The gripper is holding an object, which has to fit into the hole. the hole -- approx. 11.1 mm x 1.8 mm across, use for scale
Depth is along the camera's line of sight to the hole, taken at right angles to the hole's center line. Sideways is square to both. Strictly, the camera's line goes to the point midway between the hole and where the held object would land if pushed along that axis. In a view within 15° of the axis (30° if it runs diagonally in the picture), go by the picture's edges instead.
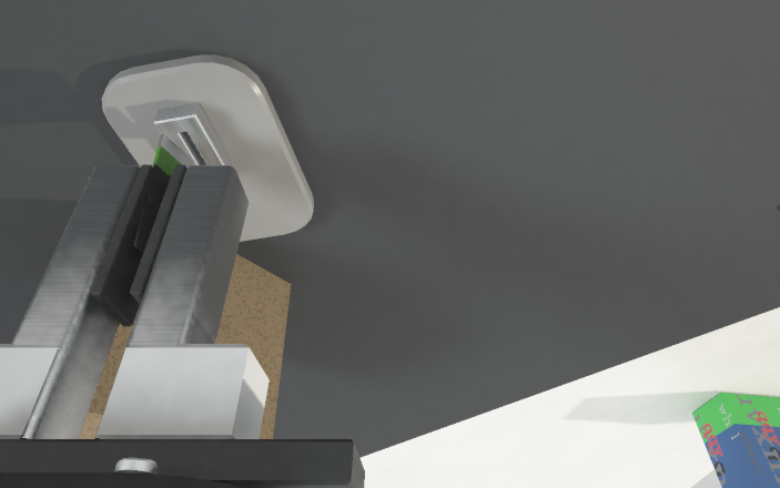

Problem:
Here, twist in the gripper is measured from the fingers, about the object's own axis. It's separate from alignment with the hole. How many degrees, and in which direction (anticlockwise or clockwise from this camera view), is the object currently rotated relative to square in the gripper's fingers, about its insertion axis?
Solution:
22°, anticlockwise

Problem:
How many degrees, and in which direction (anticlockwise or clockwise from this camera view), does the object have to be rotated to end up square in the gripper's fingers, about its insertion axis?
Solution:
22°, clockwise

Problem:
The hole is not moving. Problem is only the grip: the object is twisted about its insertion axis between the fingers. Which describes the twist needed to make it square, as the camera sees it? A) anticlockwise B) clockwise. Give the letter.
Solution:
B

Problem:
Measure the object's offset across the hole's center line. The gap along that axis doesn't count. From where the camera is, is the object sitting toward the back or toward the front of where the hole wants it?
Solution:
front

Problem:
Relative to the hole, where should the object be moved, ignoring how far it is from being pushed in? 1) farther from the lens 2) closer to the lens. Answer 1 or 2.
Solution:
1

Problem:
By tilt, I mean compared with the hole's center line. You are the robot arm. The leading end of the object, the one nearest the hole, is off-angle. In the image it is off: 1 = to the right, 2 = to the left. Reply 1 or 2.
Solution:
2

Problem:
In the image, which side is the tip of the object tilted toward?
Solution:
Left

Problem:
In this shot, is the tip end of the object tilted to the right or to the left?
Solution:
It's tilted to the left.

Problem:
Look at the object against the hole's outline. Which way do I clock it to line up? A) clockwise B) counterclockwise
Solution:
A

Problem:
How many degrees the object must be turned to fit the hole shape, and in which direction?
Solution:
13° clockwise

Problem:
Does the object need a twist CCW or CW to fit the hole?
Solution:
It needs a 13° twist CW.

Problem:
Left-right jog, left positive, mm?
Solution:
-3.3 mm

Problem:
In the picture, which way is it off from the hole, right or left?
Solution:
left
